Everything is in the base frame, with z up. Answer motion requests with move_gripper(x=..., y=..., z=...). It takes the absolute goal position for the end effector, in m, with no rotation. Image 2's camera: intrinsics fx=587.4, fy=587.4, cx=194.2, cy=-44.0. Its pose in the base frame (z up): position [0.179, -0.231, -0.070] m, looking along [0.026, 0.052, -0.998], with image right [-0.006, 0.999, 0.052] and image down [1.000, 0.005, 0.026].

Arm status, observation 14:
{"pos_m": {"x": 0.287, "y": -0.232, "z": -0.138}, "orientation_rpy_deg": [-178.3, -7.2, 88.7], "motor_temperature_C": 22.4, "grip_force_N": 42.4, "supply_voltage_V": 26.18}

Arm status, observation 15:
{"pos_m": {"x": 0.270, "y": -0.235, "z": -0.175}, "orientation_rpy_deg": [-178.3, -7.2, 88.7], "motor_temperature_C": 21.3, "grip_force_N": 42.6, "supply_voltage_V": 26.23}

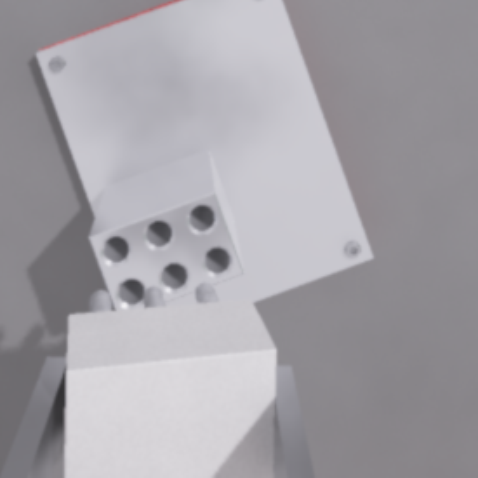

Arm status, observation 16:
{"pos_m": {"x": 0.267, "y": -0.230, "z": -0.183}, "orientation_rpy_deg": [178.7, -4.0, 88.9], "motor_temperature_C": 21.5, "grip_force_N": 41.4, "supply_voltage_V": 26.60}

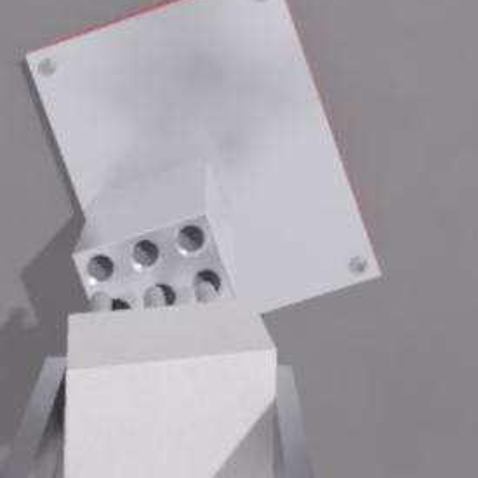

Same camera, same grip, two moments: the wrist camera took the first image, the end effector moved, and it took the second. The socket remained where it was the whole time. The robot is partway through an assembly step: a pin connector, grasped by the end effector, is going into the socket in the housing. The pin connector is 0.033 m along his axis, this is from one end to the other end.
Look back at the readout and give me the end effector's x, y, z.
{"x": 0.267, "y": -0.230, "z": -0.183}
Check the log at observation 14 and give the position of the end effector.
{"x": 0.287, "y": -0.232, "z": -0.138}
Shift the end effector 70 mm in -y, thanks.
move_gripper(x=0.267, y=-0.300, z=-0.183)
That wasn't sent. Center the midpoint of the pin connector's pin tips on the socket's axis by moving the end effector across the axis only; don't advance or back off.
move_gripper(x=0.264, y=-0.231, z=-0.183)
